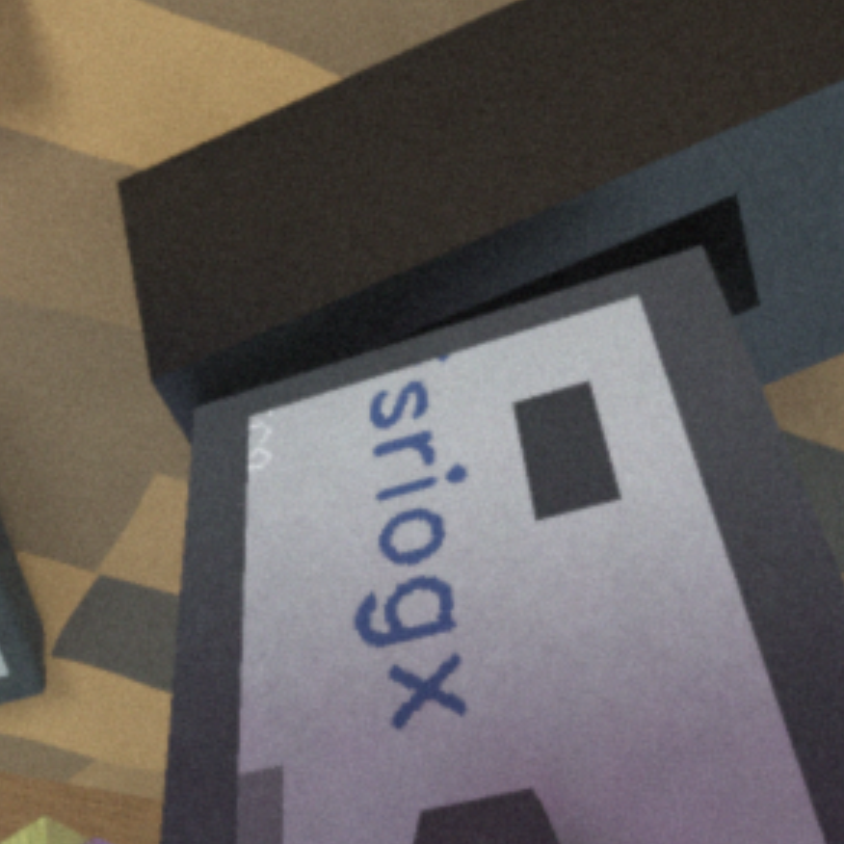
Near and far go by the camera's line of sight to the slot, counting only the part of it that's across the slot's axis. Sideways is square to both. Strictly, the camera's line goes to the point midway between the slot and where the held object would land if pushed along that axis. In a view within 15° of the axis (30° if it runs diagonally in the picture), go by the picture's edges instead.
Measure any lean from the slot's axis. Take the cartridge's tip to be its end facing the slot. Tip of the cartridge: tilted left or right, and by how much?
Right by 13°
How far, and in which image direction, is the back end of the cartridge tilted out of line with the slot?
13° to the left
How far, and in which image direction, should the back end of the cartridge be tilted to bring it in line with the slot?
13° to the right
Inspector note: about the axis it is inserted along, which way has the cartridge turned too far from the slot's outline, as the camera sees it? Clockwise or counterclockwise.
counterclockwise
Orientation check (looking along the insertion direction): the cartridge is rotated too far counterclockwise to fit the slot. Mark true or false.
True
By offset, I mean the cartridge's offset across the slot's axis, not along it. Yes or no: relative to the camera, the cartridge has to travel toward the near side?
No
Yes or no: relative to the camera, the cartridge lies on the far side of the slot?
No
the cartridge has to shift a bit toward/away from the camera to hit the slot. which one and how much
away, 7.9 mm
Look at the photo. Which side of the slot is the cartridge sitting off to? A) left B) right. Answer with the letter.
A
